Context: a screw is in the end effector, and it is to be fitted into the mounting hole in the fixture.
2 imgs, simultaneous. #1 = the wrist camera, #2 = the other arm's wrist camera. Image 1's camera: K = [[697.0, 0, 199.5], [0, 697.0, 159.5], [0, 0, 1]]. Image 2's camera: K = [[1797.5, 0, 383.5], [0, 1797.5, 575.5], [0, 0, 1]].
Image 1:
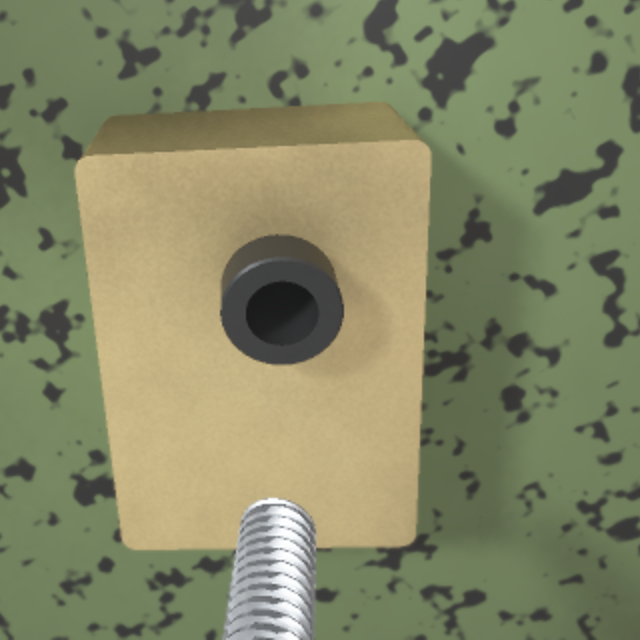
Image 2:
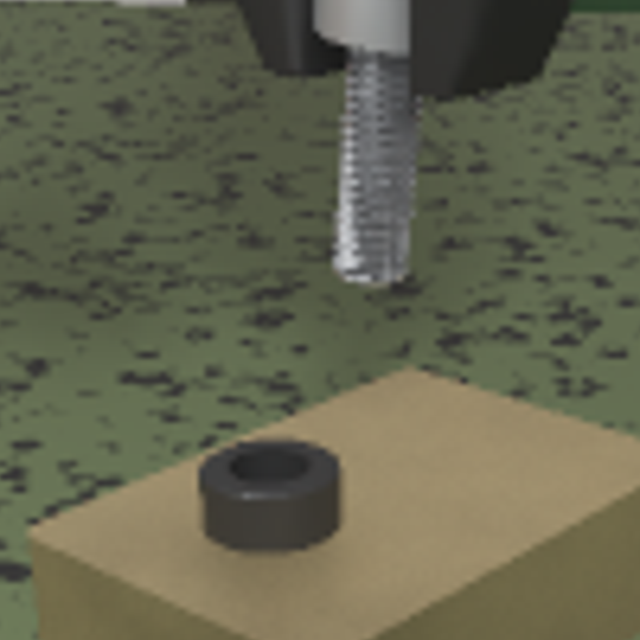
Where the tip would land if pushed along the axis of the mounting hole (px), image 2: (372, 430)

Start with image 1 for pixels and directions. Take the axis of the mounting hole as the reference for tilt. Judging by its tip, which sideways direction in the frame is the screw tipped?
Right

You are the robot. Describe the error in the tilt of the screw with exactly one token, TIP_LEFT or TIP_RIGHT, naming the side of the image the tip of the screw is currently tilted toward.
TIP_RIGHT
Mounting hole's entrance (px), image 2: (269, 465)
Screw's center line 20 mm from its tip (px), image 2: (381, 124)
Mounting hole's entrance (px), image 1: (282, 313)
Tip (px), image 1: (278, 525)
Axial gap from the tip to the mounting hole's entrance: 23 mm
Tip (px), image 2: (369, 271)
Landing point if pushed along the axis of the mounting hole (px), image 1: (269, 410)
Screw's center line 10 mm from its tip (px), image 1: (272, 595)
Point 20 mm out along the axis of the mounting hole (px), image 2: (263, 322)

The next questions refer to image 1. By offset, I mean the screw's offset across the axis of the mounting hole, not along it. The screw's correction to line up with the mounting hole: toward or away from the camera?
Toward
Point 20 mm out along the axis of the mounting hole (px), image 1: (292, 397)

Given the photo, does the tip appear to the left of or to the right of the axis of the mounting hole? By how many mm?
Left, 3 mm

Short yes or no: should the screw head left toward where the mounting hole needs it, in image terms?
No

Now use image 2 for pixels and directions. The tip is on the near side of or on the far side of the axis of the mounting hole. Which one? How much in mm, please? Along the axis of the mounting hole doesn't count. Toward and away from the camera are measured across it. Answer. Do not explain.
Far side, 11 mm

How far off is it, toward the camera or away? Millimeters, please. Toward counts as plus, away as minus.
-11 mm
